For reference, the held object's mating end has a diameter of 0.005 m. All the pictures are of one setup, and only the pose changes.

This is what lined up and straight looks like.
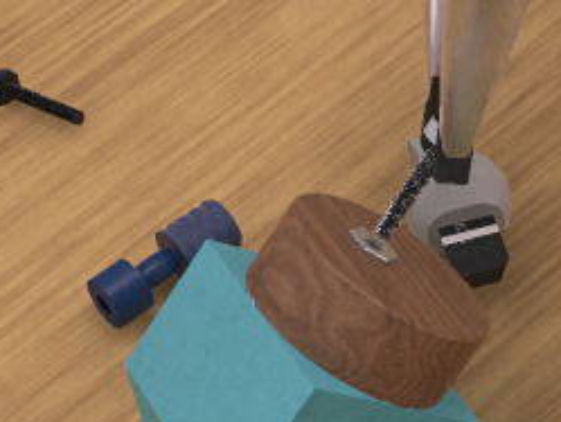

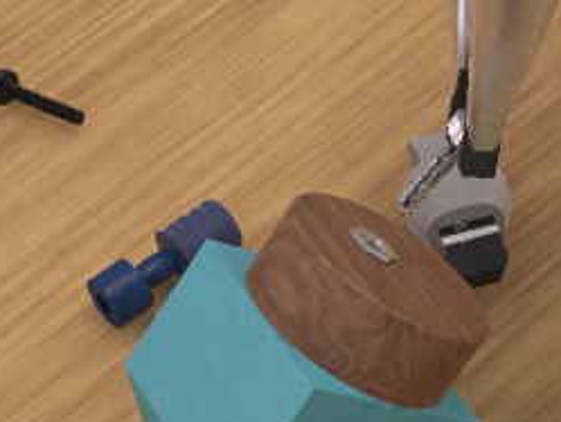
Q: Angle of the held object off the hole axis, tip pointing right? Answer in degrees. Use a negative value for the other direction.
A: -6

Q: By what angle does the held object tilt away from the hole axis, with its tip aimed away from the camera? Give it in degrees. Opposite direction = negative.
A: 21
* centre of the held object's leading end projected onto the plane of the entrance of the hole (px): (380, 241)

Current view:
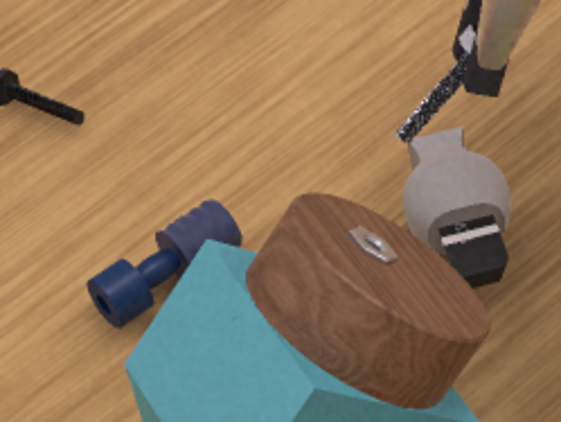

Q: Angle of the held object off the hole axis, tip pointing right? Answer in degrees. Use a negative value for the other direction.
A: -7

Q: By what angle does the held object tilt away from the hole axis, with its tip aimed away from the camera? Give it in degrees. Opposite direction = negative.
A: 0
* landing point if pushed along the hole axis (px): (346, 219)

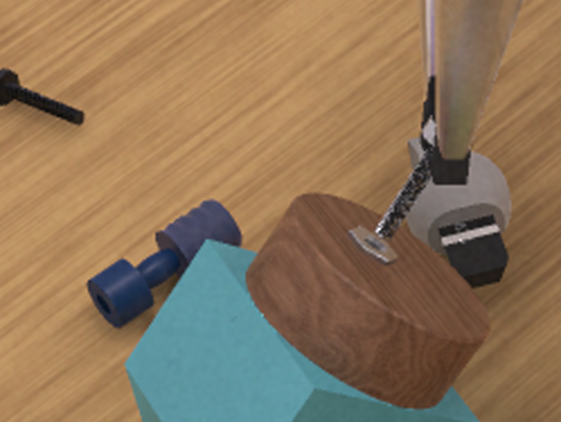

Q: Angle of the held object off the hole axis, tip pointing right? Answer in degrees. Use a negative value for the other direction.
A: 1

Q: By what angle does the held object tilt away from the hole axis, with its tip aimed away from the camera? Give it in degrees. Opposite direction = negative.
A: 2
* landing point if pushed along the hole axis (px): (375, 245)

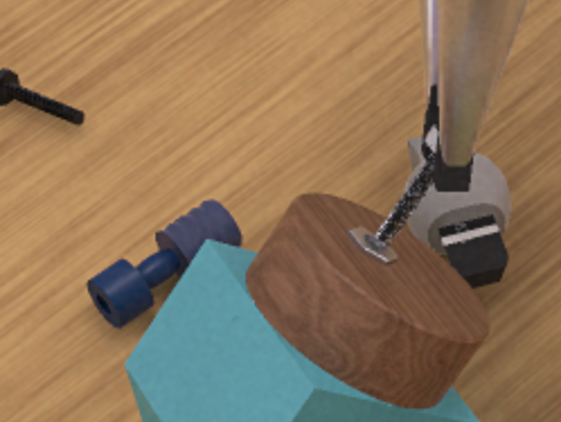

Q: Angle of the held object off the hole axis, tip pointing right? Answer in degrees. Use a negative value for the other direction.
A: -1

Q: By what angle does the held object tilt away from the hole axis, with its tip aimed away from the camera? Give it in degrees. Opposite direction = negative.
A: 2
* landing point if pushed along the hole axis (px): (381, 240)

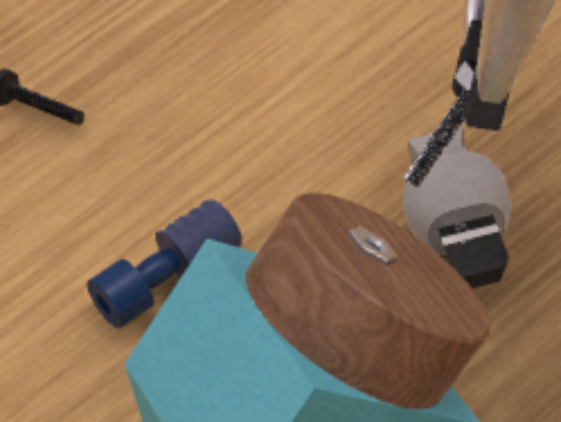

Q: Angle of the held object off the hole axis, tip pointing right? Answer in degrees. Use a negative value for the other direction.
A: 0

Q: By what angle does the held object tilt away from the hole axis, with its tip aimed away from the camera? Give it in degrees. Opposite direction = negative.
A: 0
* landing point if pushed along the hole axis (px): (368, 244)

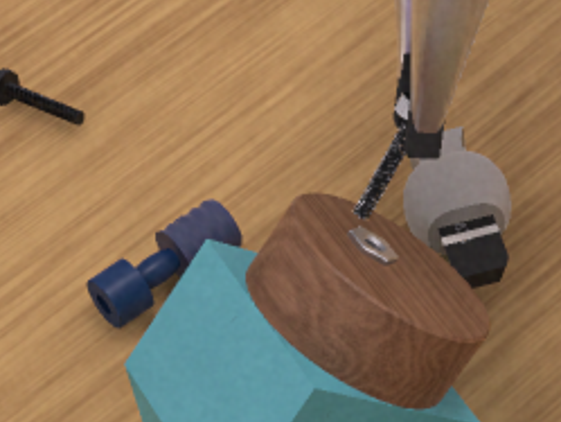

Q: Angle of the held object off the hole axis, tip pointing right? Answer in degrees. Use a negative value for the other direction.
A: 5

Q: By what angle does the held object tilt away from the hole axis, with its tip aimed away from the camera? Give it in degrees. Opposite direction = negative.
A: -3
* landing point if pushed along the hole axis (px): (359, 216)

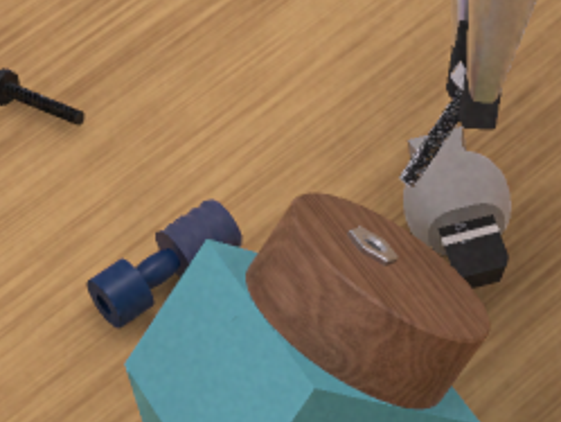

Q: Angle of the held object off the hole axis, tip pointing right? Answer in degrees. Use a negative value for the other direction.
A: 0

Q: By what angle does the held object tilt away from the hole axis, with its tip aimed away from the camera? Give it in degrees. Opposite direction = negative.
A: 0
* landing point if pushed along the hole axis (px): (366, 239)
